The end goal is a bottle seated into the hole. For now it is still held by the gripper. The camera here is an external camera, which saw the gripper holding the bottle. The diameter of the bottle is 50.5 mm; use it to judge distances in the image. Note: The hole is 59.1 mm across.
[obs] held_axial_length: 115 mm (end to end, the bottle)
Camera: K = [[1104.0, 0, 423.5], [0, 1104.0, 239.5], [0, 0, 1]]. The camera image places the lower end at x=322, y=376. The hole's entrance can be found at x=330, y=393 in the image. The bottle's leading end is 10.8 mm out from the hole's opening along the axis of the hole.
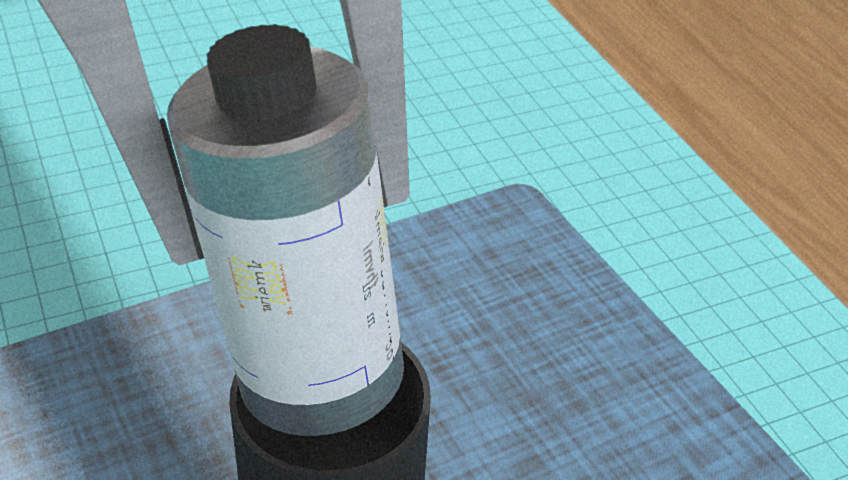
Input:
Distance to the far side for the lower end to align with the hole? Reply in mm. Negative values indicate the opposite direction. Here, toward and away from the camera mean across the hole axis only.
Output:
+2.2
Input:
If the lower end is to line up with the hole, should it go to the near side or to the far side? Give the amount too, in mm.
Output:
Far side, 2.2 mm
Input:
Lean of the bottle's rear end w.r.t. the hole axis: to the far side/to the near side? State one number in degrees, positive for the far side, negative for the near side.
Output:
+2.8
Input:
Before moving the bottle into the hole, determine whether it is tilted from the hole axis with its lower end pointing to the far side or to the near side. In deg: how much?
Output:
Near side, 2.8°
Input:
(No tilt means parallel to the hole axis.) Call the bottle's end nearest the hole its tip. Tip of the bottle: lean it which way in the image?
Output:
Left
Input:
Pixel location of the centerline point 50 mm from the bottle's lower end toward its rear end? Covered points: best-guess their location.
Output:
x=298, y=253
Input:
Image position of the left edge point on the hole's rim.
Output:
x=236, y=396
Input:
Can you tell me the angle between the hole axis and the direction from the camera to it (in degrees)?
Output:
40.0°
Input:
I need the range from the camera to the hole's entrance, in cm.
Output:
35.3 cm
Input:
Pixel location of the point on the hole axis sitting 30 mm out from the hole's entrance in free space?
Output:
x=329, y=327
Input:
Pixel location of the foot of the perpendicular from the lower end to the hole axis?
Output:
x=330, y=370
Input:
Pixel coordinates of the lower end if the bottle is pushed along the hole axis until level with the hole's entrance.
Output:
x=323, y=398
